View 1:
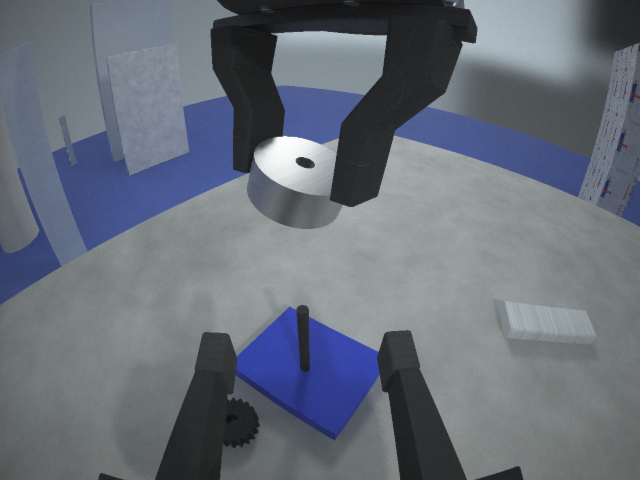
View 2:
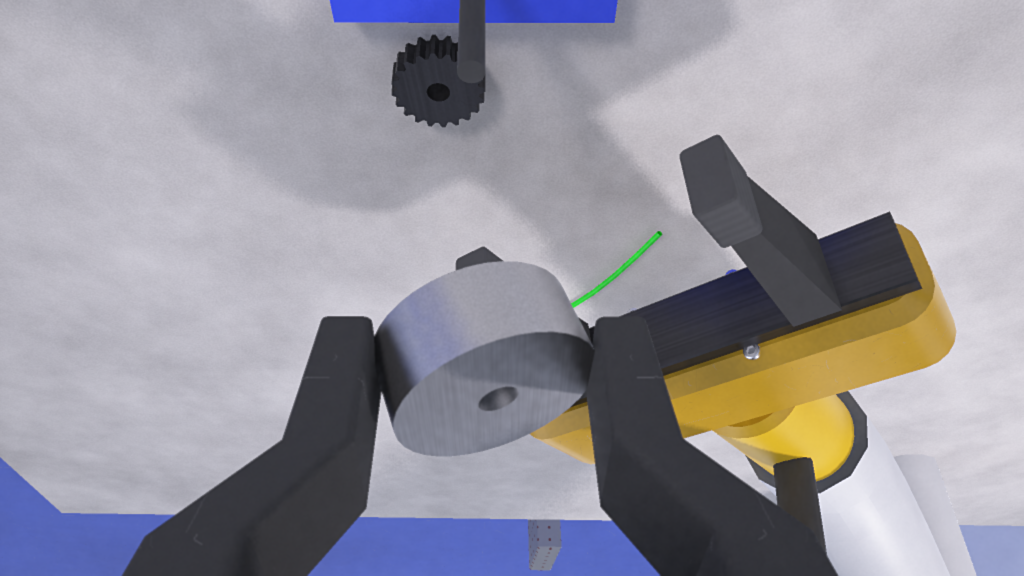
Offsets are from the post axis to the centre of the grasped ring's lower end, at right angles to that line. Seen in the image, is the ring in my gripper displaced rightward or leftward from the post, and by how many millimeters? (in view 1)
Leftward, 1.8 mm
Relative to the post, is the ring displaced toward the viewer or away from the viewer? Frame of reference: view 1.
Toward the viewer
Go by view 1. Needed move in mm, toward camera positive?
-3.1 mm
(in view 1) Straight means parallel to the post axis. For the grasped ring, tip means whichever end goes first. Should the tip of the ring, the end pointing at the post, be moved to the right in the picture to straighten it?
Yes
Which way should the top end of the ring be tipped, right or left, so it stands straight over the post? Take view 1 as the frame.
It should be tipped left.
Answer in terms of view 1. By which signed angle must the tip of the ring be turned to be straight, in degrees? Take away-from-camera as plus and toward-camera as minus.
-11°
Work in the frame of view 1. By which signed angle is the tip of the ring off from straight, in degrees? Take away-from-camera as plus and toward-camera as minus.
+11°
